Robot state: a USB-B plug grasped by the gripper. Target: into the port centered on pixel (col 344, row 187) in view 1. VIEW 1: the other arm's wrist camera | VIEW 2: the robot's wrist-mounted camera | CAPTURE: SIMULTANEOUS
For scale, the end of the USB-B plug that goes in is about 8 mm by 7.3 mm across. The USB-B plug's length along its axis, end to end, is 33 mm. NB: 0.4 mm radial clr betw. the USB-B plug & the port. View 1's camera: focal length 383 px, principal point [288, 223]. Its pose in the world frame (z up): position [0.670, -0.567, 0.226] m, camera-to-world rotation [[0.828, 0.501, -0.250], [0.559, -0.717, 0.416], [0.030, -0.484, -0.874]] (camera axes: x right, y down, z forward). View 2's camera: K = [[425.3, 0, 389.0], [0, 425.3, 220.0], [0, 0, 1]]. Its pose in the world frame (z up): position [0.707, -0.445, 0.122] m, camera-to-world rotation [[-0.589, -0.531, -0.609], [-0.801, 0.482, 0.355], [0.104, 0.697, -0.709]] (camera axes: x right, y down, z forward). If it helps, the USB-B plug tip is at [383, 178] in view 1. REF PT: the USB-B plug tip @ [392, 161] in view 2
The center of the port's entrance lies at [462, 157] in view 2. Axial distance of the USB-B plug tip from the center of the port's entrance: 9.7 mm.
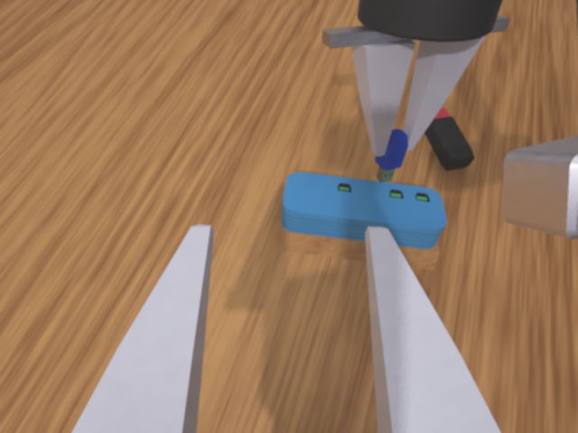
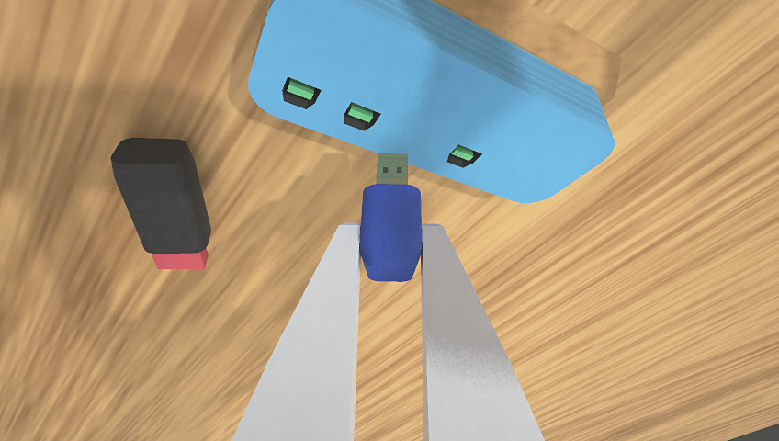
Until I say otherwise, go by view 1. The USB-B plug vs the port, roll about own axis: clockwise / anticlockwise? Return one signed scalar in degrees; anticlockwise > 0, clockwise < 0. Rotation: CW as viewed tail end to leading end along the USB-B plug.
27
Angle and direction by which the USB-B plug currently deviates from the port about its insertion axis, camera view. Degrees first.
27° counterclockwise
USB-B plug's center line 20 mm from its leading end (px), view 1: [391, 152]
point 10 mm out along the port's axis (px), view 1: [347, 175]
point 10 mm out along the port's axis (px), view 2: [465, 183]
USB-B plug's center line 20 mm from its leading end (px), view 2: [391, 225]
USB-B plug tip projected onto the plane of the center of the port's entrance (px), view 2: [392, 135]
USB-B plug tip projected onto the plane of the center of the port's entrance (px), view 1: [379, 190]
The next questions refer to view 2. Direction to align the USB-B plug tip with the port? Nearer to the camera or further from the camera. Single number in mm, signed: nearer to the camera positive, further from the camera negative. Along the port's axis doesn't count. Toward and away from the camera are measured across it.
-11.4
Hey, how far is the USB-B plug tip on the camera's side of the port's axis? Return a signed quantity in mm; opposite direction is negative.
11.4
